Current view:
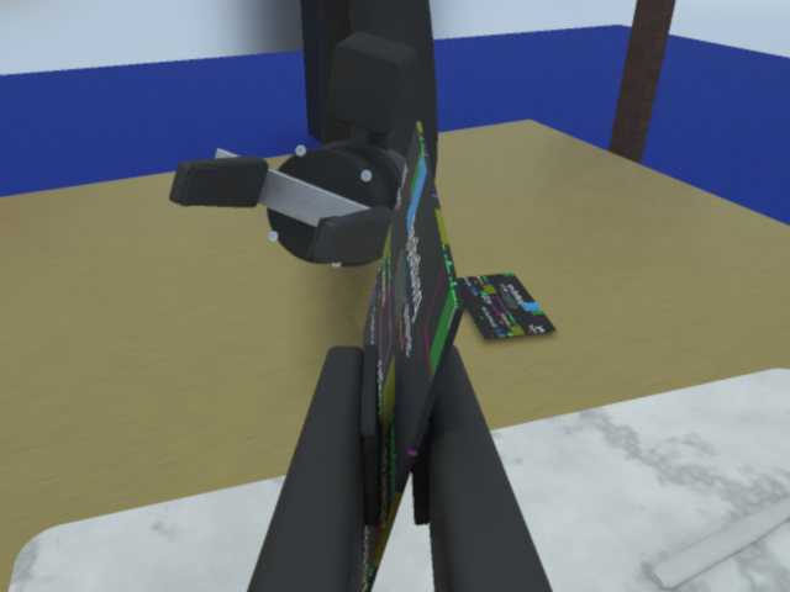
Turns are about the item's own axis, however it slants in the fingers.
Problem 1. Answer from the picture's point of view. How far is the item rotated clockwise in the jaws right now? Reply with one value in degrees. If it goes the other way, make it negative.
14.7
